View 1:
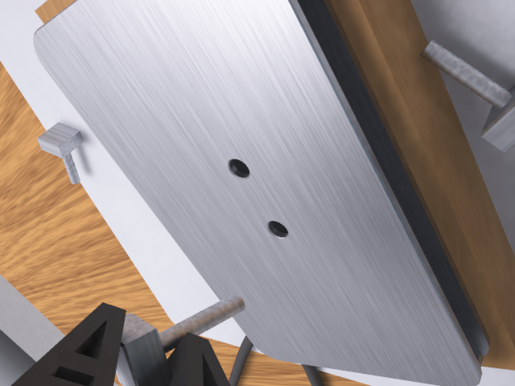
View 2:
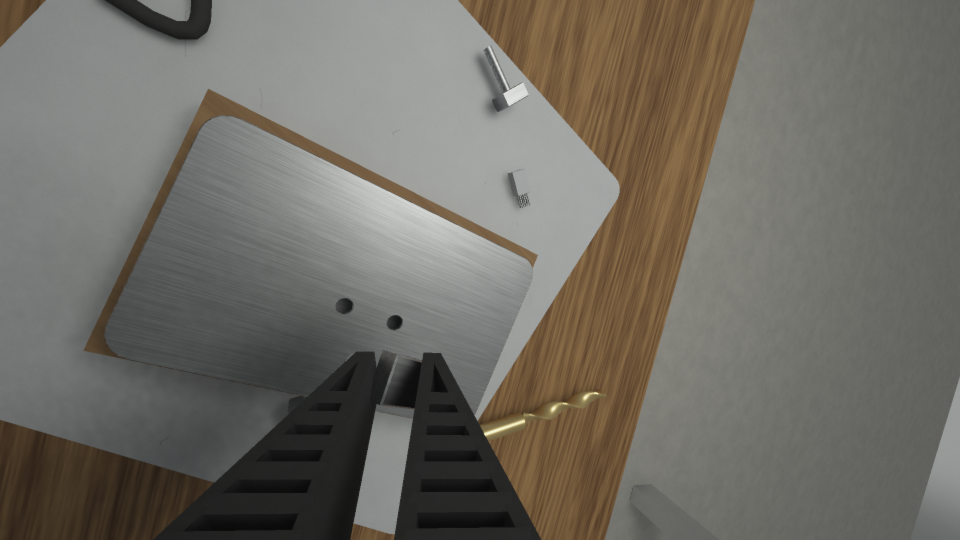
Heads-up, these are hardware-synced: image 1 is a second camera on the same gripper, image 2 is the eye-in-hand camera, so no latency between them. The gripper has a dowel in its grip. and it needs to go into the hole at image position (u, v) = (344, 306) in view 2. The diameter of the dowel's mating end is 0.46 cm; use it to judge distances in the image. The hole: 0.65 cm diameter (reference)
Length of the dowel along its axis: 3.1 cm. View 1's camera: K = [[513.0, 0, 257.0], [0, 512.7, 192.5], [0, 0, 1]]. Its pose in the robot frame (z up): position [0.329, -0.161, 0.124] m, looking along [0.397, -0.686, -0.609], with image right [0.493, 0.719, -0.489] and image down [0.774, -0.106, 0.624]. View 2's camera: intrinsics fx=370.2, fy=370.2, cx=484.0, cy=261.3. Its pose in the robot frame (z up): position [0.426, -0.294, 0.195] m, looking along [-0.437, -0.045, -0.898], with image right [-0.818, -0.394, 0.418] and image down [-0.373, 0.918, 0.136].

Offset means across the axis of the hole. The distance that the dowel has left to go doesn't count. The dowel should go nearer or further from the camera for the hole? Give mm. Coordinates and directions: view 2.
Nearer, 10.7 mm.
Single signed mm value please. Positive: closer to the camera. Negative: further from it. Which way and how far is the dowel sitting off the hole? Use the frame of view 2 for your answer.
-10.7
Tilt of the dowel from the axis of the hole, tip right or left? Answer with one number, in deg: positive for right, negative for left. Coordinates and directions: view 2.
-25
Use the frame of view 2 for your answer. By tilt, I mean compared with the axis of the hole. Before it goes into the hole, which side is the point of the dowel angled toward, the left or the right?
It's angled toward the left.
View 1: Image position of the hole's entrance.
(277, 230)
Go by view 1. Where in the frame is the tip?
(239, 301)
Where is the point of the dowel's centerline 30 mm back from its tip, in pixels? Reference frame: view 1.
(123, 364)
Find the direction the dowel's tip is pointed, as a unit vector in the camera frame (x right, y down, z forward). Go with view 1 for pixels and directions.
[0.79, -0.32, 0.53]
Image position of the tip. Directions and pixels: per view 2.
(352, 360)
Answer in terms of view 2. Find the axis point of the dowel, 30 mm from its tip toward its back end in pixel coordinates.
(406, 382)
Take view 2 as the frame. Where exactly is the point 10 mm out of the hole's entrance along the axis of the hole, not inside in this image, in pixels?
(346, 312)
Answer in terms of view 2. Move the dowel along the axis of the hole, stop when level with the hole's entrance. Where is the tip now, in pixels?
(344, 332)
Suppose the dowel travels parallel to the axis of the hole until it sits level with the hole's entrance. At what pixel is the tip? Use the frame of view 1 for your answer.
(297, 216)
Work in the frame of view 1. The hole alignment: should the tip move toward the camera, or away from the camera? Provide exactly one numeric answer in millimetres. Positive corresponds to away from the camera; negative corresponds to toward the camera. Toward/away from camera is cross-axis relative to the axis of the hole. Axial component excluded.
10.8
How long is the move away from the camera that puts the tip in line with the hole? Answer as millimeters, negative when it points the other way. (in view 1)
10.8
